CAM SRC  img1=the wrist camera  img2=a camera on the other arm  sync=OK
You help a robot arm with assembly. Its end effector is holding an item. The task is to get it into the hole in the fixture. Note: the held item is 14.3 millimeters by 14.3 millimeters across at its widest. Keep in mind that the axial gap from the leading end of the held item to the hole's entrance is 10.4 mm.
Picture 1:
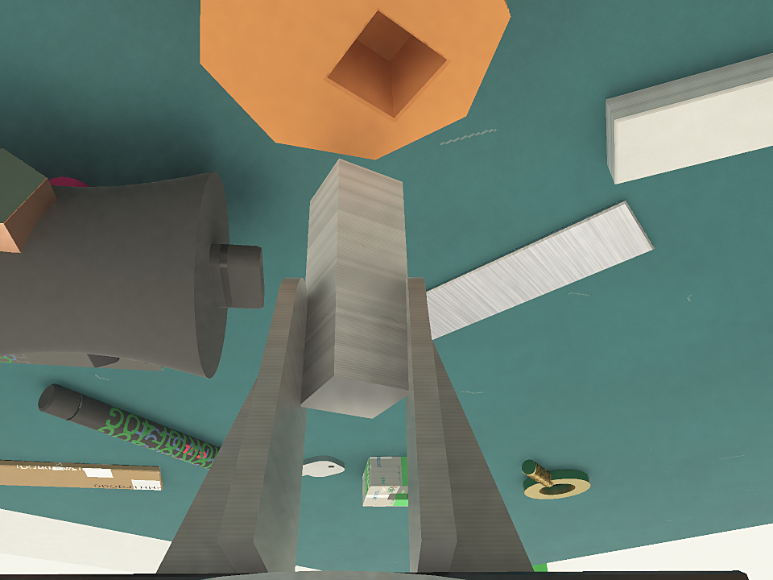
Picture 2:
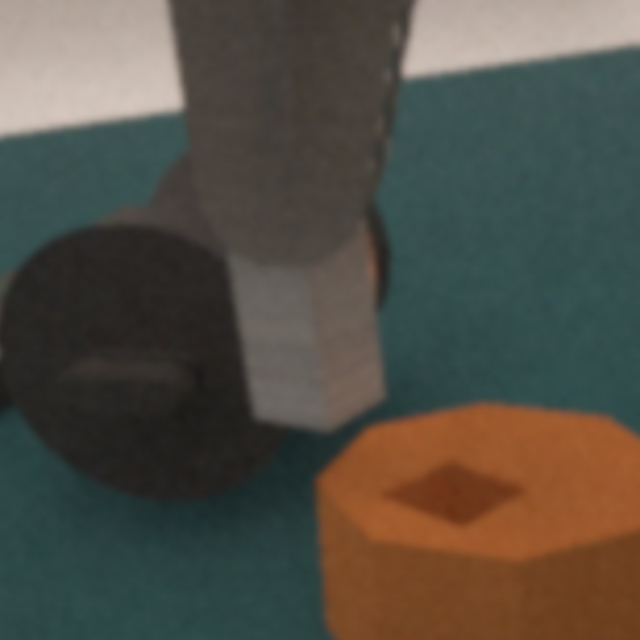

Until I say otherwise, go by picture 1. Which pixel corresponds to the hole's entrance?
x=386, y=70

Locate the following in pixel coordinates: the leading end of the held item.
x=355, y=191

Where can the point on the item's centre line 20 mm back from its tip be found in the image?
x=355, y=271

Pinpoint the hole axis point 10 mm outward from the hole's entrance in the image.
x=389, y=103

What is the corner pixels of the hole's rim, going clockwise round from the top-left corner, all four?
x=377, y=11, x=447, y=61, x=394, y=120, x=326, y=79

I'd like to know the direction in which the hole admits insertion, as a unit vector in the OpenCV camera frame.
[-0.04, -0.81, 0.59]

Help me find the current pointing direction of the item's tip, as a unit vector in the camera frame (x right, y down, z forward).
[-0.03, -0.85, 0.53]

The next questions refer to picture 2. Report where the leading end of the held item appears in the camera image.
x=320, y=407

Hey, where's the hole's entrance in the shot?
x=456, y=490

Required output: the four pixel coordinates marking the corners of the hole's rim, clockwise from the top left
x=380, y=494, x=451, y=459, x=531, y=487, x=461, y=525

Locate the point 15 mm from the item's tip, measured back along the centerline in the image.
x=306, y=312

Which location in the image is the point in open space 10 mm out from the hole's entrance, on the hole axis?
x=454, y=429

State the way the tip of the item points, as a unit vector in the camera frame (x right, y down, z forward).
[0.09, 0.85, 0.51]

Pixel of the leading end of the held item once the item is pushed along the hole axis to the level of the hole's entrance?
x=324, y=469

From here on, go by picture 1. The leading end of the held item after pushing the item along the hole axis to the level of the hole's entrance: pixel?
x=354, y=158

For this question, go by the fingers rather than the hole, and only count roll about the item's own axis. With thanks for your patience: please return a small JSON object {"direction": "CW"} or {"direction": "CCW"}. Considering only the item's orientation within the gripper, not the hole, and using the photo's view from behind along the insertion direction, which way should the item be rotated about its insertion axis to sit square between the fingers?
{"direction": "CCW"}

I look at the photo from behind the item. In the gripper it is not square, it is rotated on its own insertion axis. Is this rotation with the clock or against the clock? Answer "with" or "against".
with

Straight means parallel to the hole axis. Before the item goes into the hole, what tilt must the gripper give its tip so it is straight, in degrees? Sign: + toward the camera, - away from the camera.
-3.9°

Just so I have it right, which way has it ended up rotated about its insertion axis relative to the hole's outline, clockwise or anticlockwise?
Anticlockwise

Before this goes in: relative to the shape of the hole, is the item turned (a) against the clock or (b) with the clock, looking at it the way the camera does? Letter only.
a

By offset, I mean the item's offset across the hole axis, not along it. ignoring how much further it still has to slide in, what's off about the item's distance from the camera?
it's too far

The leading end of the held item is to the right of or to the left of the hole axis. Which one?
left

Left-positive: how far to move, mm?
-7.2 mm

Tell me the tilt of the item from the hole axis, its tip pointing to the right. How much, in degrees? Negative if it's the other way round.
1.0
